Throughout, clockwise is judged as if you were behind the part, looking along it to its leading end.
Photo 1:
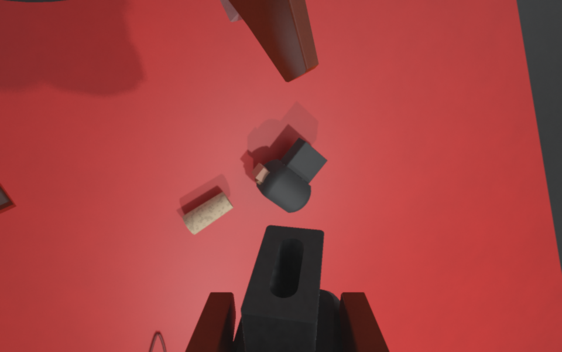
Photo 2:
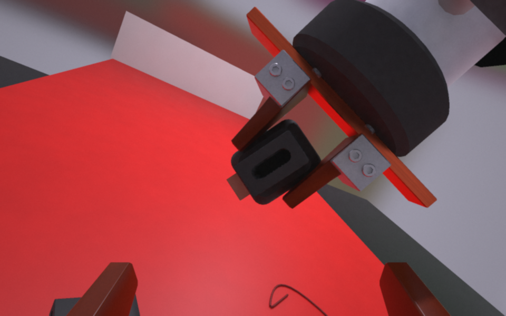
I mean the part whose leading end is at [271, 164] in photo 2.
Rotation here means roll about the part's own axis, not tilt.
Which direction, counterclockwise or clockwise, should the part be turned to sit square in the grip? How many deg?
9° clockwise
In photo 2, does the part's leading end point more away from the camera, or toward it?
toward
